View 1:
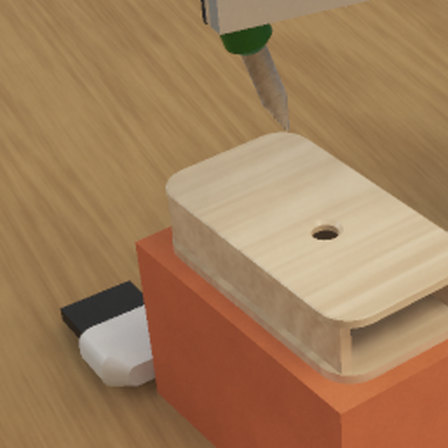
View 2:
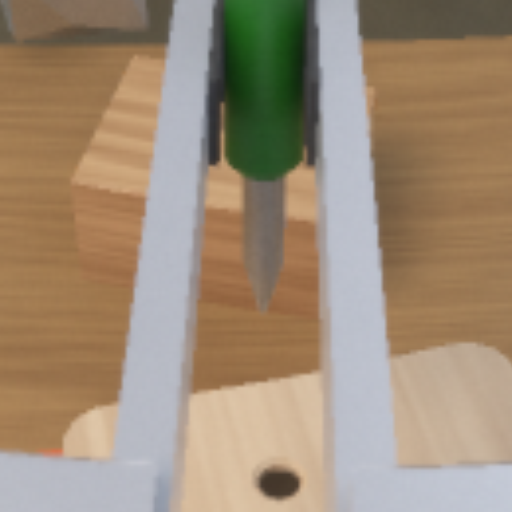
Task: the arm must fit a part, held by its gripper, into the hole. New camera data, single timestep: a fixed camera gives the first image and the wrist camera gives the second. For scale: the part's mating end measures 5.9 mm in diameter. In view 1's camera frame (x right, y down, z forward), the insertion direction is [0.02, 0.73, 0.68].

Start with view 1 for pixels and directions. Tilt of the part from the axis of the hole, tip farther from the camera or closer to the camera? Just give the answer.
Farther
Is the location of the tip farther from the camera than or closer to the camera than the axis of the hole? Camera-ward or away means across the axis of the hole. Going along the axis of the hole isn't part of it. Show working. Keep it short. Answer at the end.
View 1: tip at [287, 129], hole at [325, 229]
View 2: tip at [263, 312], hole at [279, 478]
Let g be the gap along the axis, d the offset away from view 1's camera, and s the offset to the right in view 1
s ≈ -7.6 mm
In view 1 it looks 22.4 mm out along the axis: 0.82 g + 0.57 d + 0.01 s = 22.4
In view 2 it looks -3.7 mm across the axis (right is positive): 0.95 d - 0.33 s = -3.7
Solving: g = 32.0 mm, d = -6.5 mm
=> Closer
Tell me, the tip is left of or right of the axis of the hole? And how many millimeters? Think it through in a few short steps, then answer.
Tip at [287, 129], hole at [325, 229]
Gap along the axis ≈ 31.8 mm
Pushed straight in, it lands at [294, 246]
Its miss has a component of 31.5 px left
Scale that way ≈ 4.14 px/mm
Offset = 31.5 / 4.14 = 7.6 mm
=> Left, 7.6 mm
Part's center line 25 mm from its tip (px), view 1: [249, 39]
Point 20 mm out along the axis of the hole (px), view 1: [322, 158]
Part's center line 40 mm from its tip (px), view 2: [264, 61]
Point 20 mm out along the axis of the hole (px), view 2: [283, 409]
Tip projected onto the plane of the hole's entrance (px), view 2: [259, 432]
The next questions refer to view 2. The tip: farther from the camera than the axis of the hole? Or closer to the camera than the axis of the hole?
Farther
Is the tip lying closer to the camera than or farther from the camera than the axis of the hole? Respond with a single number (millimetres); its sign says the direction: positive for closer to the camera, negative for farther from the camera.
-9.4
